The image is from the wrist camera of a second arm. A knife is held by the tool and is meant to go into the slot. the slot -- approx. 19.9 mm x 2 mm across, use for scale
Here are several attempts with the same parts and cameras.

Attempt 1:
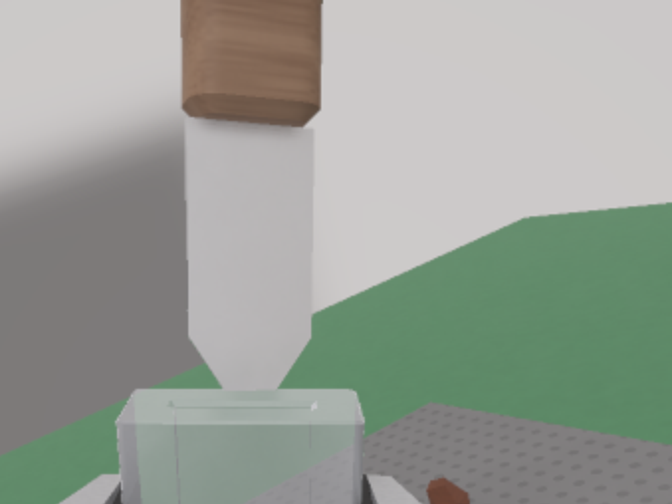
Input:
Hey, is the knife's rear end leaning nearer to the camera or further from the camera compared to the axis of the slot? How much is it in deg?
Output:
further, 12.7°
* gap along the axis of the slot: 0.5 mm

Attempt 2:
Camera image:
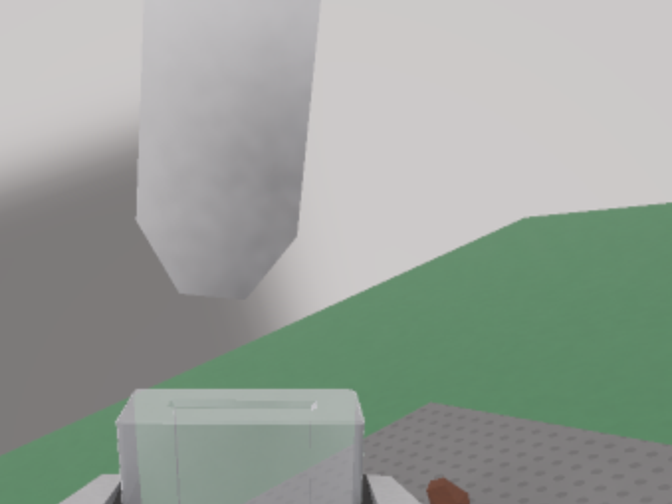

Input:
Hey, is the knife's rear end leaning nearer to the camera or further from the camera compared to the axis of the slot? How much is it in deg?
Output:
further, 1.4°
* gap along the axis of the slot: 17.9 mm

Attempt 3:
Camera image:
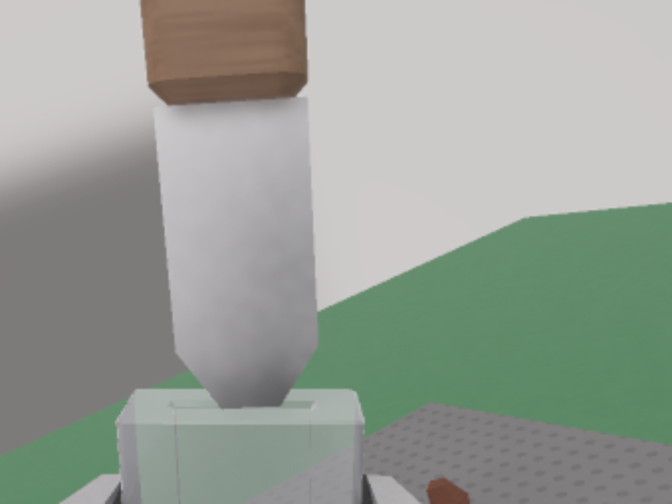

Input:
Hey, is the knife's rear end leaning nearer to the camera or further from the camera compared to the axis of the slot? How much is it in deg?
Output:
further, 6.1°
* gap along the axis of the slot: 1.9 mm

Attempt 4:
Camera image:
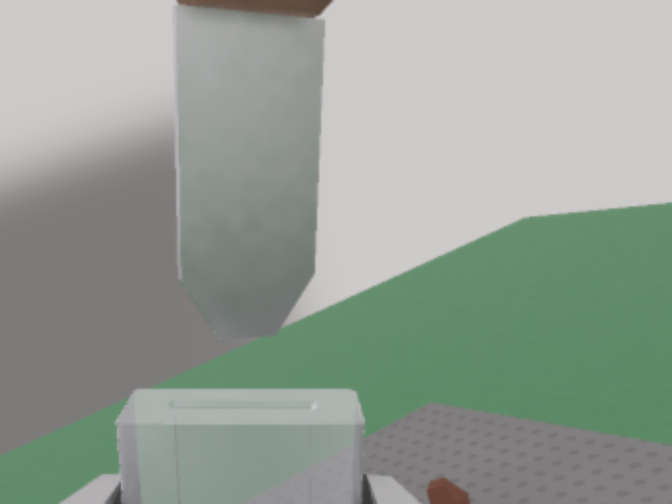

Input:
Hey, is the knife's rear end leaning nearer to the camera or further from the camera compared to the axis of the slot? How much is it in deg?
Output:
nearer, 0.2°
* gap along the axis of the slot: 11.1 mm

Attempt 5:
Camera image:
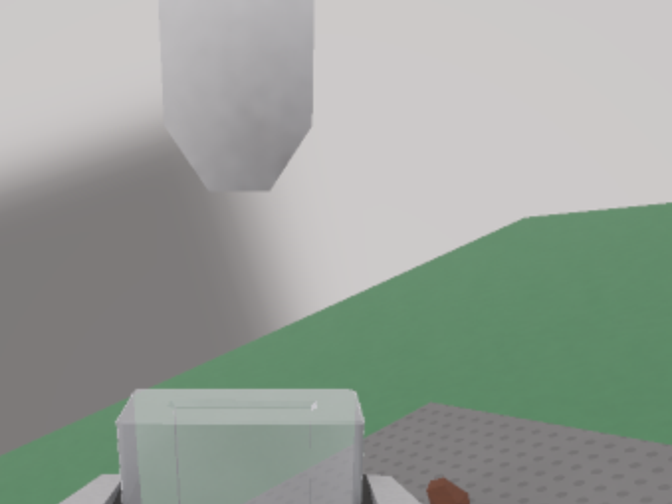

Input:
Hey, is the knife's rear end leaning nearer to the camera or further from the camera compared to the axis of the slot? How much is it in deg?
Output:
0.0°
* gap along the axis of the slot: 29.2 mm

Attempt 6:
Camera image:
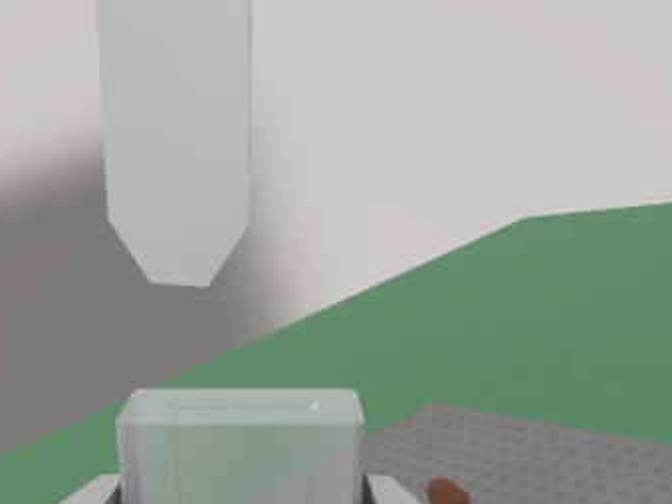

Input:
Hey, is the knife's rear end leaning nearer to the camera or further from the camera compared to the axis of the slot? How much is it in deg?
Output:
nearer, 2.2°
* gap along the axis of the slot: 17.5 mm
